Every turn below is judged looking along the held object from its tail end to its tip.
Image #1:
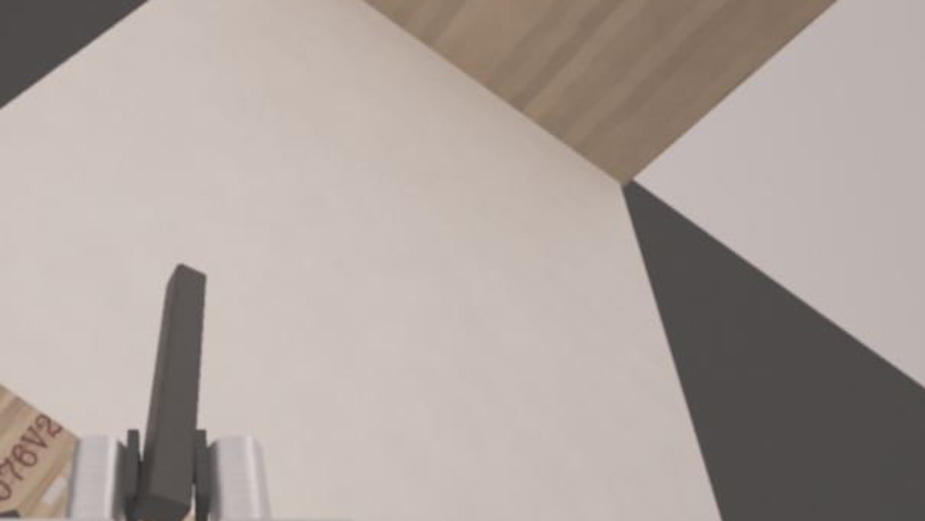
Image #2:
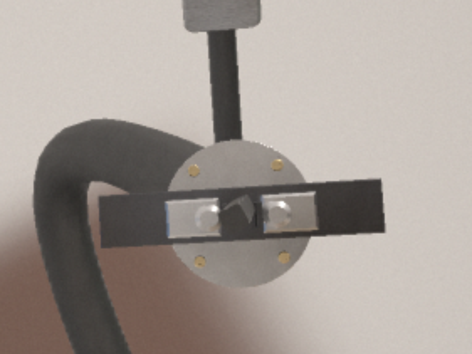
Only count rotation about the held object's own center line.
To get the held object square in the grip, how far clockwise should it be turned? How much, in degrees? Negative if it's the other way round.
-25
